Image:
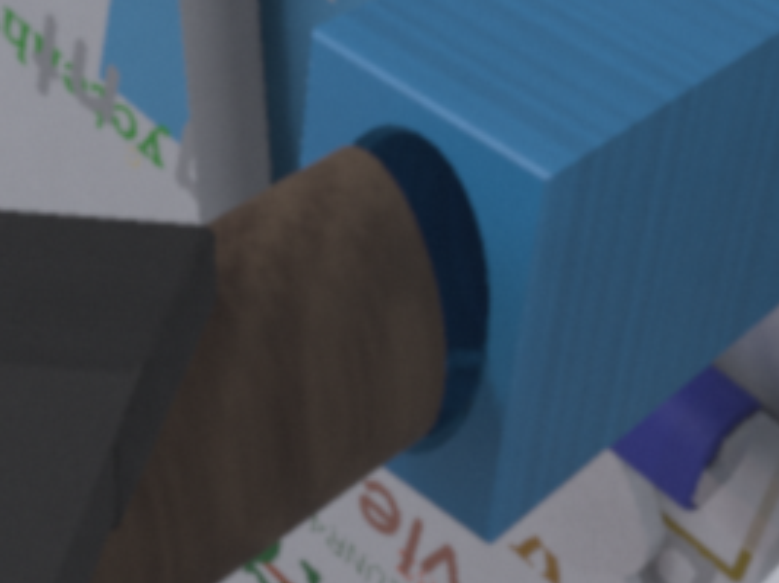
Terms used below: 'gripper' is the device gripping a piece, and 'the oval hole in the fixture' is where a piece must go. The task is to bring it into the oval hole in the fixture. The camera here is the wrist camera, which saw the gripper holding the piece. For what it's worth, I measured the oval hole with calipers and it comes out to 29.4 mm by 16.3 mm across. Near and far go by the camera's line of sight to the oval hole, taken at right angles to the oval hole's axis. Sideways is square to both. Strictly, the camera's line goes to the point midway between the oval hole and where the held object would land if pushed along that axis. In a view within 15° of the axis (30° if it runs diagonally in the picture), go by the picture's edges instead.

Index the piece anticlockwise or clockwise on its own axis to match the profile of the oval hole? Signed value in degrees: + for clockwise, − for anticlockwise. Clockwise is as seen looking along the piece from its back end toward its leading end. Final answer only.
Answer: 7

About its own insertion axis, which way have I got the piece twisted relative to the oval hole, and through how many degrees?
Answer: Counterclockwise, through 7 degrees.

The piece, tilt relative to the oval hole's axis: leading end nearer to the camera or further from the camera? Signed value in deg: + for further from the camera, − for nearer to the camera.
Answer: -7

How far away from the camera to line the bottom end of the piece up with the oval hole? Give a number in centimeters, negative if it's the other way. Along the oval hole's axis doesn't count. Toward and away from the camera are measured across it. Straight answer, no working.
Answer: -0.06

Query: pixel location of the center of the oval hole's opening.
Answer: [400, 295]

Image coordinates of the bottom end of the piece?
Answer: [377, 299]

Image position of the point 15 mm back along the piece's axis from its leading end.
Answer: [217, 402]

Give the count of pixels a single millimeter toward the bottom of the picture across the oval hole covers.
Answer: 12.8

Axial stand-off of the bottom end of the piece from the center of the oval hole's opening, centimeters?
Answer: 0.16 cm

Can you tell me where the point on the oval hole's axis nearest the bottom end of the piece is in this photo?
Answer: [386, 304]

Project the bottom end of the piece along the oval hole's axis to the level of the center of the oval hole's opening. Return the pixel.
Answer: [391, 289]
